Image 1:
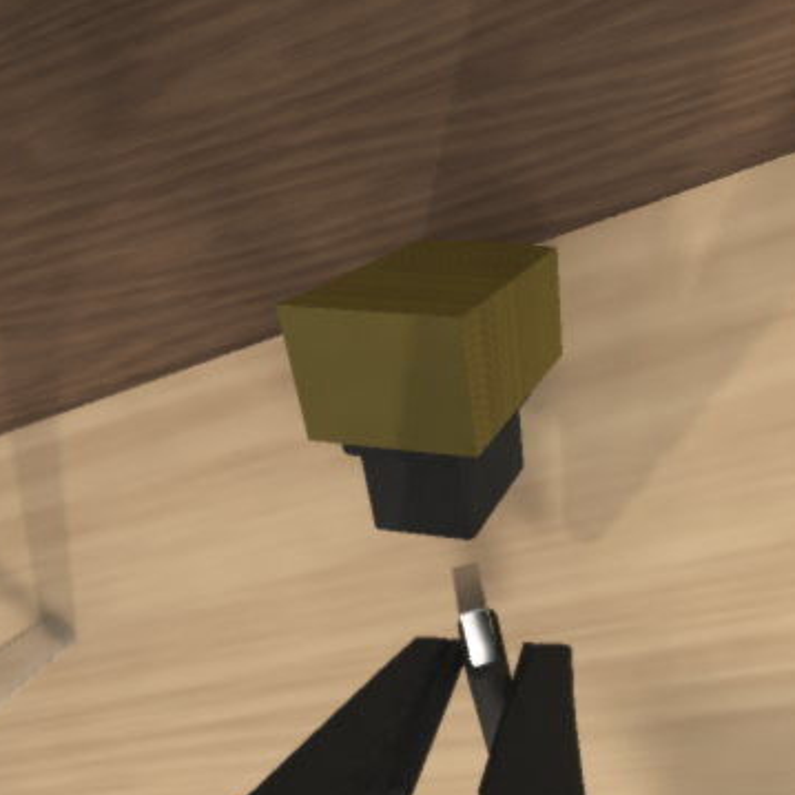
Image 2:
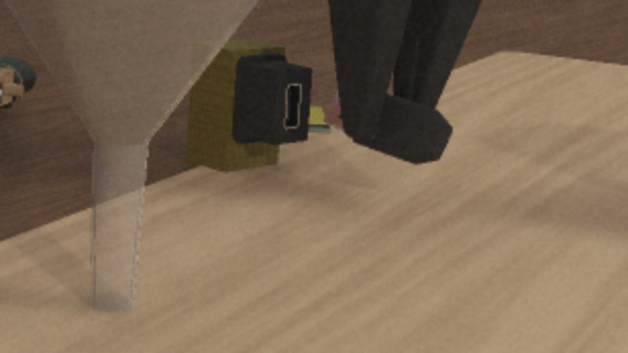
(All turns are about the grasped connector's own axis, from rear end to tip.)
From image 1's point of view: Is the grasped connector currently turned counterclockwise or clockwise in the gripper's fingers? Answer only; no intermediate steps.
Counterclockwise
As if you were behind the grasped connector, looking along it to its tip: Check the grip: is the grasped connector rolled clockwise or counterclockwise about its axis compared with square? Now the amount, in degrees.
22° clockwise
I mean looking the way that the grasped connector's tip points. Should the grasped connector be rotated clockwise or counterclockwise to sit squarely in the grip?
Counterclockwise
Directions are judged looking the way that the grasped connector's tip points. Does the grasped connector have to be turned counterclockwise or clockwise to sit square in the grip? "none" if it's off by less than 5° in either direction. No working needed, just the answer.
Counterclockwise
